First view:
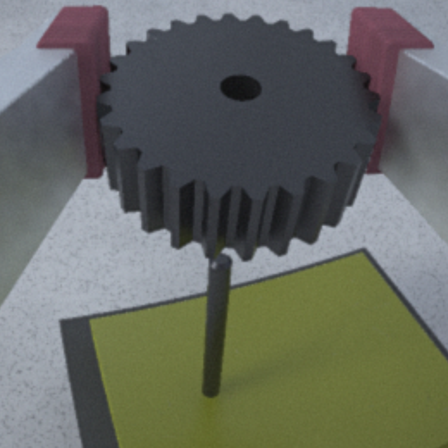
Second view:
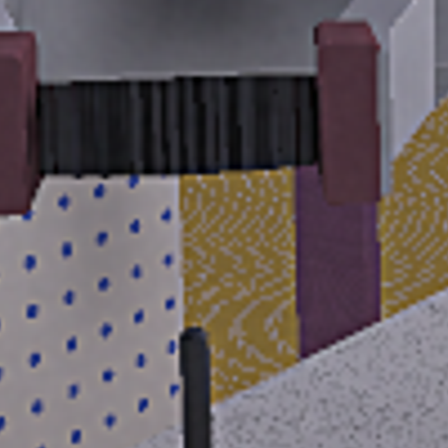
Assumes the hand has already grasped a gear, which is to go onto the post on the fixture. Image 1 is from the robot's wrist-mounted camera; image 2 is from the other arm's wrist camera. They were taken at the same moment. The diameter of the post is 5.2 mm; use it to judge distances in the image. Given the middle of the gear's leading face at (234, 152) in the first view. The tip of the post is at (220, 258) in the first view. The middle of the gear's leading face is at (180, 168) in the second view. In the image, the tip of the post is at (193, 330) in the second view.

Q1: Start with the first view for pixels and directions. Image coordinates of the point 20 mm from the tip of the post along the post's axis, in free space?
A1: (225, 186)

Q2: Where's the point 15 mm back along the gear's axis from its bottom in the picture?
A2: (240, 88)

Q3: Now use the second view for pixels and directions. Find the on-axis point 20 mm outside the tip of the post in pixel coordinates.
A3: (189, 218)

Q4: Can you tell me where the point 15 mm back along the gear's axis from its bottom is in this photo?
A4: (177, 80)

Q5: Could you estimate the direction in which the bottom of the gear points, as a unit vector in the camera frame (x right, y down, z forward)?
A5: [0.04, 1.00, -0.02]

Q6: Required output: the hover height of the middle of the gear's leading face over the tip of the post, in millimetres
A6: 28.6 mm

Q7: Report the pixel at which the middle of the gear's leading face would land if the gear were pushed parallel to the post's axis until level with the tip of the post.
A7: (186, 329)

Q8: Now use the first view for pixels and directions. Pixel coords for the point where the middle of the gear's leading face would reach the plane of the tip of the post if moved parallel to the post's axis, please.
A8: (226, 259)

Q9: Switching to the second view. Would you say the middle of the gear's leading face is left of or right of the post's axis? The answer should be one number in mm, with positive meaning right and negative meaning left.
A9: -1.3

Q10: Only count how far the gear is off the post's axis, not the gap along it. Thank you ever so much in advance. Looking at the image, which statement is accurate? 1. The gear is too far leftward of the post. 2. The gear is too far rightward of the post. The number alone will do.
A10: 1

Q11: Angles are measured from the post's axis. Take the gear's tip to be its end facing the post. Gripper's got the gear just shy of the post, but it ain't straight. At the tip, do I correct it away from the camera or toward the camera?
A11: Away

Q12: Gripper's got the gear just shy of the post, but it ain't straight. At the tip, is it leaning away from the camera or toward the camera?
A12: Toward
